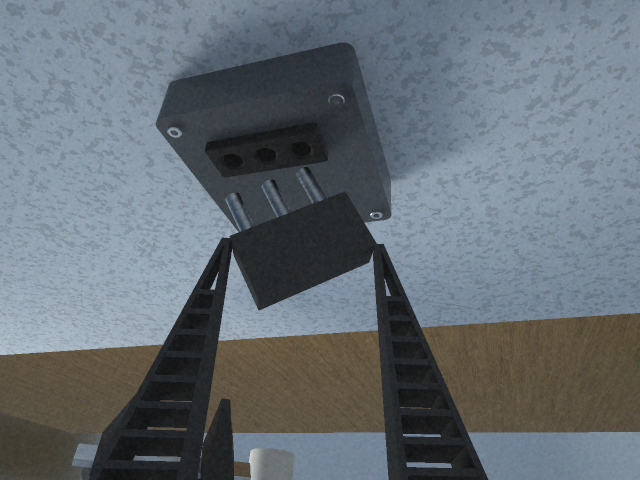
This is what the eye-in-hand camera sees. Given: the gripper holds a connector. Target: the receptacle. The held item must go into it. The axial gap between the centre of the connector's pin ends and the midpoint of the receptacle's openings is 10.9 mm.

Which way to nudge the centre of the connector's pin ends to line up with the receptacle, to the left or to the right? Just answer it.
Left

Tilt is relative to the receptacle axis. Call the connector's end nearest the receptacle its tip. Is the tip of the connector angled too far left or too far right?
Too far left

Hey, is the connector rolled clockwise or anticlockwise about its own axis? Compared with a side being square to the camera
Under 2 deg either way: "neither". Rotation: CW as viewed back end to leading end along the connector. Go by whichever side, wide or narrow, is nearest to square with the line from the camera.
Clockwise

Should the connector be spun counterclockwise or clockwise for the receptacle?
Counterclockwise

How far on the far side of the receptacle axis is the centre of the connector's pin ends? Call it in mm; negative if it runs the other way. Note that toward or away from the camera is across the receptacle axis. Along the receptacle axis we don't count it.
0.3

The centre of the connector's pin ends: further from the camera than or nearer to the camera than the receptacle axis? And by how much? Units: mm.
0.3 mm further

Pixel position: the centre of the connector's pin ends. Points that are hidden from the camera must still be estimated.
[268, 184]

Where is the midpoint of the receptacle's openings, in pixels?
[266, 156]

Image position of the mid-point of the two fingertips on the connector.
[303, 246]

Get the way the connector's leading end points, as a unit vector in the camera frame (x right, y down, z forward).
[-0.44, -0.81, 0.39]

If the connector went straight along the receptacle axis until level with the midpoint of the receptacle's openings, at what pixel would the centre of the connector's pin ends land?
[272, 158]

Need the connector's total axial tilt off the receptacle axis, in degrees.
30
